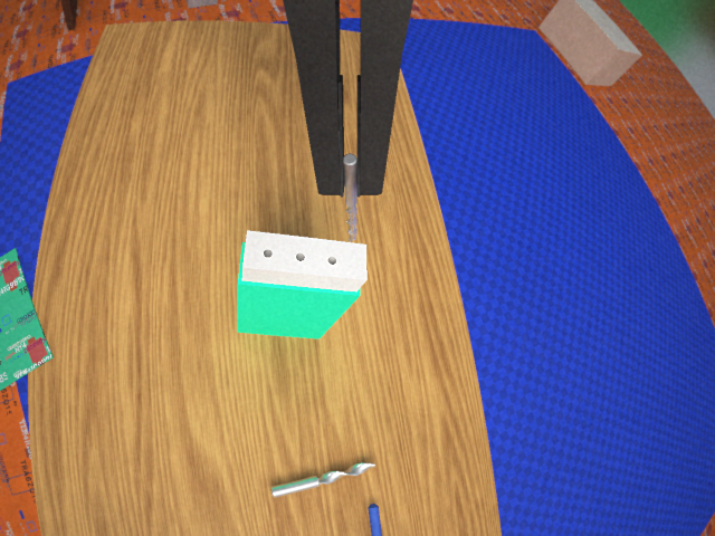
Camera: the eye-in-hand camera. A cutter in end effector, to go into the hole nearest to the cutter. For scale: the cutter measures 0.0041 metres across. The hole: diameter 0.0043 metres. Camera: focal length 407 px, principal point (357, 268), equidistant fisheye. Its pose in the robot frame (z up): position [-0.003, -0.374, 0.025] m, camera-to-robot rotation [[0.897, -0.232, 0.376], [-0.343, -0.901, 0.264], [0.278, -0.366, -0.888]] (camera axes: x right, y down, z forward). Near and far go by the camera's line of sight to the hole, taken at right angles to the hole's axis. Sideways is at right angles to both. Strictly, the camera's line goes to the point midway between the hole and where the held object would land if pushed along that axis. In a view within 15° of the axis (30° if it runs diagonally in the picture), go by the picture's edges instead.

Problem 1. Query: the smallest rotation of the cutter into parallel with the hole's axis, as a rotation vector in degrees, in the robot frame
[1, 17, 0]

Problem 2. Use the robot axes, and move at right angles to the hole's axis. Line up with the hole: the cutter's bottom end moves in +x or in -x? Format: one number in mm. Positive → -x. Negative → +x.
2.7

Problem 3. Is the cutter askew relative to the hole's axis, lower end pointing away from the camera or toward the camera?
Away

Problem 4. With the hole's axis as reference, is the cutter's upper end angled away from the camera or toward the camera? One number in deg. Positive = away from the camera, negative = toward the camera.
-12

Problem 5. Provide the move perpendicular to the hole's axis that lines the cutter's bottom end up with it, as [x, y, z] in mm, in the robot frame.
[-2.7, 1.4, 0.0]

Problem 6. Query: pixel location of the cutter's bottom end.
(352, 238)

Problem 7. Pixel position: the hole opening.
(332, 260)

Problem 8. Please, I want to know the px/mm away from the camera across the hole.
1.8

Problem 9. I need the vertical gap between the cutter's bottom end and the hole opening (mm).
26.2

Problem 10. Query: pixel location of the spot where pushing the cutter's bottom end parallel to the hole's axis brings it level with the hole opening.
(338, 261)
